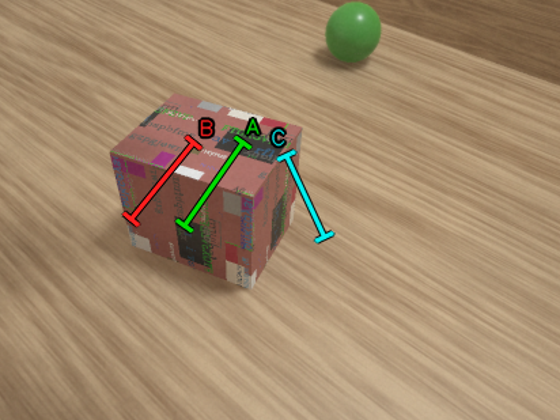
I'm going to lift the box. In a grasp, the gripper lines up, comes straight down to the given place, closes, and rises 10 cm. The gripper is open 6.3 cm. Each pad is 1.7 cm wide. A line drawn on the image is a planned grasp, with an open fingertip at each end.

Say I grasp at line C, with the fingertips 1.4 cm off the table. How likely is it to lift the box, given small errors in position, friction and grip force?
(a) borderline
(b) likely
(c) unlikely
c
